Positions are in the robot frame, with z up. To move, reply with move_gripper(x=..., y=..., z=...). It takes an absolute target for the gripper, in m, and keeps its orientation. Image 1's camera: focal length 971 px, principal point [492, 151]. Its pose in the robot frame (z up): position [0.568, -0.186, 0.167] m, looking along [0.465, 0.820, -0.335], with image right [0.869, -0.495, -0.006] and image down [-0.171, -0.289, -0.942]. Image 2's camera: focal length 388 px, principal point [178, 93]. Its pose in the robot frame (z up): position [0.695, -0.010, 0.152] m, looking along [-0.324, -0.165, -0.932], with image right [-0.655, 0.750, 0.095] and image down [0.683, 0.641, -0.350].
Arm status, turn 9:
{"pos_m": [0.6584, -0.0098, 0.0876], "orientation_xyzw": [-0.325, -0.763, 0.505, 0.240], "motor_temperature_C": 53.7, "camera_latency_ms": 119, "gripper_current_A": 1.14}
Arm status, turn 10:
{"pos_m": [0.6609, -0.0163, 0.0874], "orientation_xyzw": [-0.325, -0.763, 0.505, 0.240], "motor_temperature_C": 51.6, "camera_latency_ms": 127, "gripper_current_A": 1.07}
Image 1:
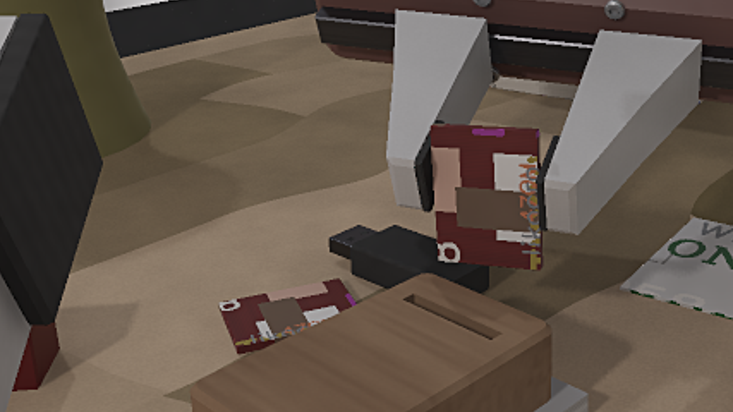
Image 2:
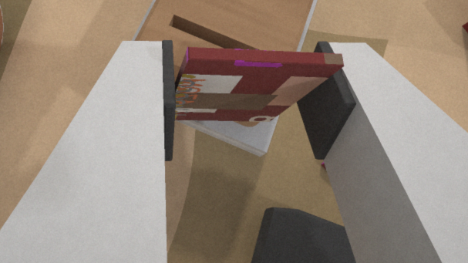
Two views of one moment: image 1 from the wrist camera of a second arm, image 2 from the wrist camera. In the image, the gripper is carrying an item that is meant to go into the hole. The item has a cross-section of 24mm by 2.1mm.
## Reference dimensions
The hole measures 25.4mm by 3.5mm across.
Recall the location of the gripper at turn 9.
[0.6584, -0.0098, 0.0876]
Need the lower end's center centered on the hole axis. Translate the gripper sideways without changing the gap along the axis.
move_gripper(x=0.6443, y=-0.0291, z=0.0874)
